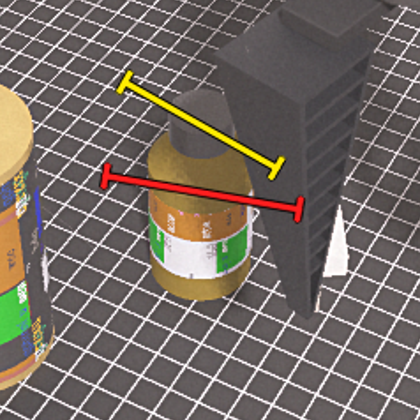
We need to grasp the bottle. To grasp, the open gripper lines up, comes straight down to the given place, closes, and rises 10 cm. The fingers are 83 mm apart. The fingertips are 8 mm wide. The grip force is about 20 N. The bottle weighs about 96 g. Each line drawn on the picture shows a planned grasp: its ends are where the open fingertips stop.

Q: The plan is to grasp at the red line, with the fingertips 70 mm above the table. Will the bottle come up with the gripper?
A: No.
